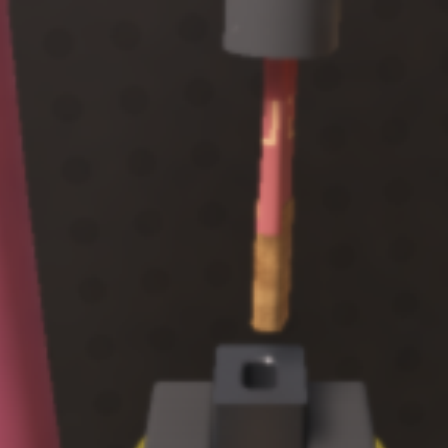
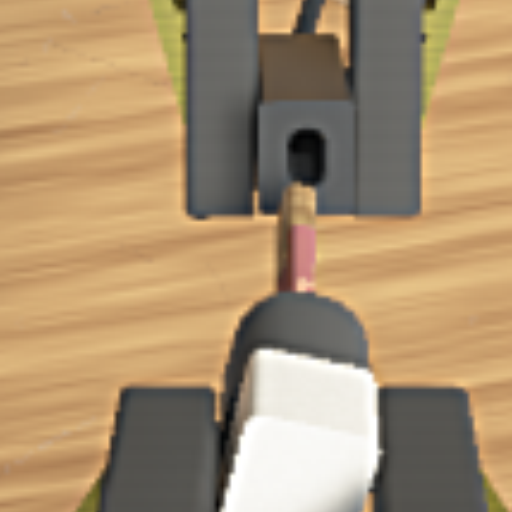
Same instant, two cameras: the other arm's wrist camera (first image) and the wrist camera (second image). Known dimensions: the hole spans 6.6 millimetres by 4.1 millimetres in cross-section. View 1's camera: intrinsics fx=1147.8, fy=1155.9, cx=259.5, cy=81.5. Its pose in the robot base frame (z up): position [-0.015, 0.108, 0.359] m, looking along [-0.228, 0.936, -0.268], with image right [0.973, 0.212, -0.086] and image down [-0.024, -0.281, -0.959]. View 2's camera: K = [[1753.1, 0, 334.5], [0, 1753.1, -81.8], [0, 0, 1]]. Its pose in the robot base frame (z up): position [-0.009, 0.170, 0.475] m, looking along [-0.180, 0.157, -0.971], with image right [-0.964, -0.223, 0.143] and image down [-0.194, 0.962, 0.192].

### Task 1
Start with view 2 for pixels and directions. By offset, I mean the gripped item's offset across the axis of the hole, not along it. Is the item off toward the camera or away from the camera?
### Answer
away from the camera
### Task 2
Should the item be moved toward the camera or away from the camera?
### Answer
toward the camera
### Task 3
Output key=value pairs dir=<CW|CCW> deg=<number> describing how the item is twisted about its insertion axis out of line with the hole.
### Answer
dir=CW deg=13
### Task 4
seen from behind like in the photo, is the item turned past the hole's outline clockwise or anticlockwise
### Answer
clockwise
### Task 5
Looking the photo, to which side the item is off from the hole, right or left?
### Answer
Left
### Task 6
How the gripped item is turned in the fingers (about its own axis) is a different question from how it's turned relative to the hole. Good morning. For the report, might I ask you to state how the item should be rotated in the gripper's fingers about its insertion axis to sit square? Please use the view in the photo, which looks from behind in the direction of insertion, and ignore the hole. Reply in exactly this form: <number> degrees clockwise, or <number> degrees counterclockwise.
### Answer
13 degrees counterclockwise
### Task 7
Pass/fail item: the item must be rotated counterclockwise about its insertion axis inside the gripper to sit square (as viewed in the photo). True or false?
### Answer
True
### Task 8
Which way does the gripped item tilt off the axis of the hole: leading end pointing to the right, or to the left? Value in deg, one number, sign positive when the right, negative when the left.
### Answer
3
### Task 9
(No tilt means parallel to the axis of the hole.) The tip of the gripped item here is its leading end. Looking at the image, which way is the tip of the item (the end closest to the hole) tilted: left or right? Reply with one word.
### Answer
right
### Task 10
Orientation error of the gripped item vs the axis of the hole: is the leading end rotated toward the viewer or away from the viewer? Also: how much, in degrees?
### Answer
Toward, 5 degrees
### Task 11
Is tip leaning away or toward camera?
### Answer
toward
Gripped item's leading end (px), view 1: (270,322)
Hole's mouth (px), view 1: (260,373)
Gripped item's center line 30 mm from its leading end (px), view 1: (280,78)
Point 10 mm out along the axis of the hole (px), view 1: (260,297)
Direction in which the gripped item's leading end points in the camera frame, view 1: [-0.04, 0.98, 0.19]
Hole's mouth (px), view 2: (306,159)
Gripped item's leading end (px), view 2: (296,209)
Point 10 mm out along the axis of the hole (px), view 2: (310,188)
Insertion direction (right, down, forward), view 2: [-0.06, -0.18, 0.98]
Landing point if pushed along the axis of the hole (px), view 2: (294,195)
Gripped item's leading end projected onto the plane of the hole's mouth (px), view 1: (270,355)
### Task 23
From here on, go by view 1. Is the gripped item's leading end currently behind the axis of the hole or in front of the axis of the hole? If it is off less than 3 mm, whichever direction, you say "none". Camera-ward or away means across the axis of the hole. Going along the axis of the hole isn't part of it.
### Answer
Behind
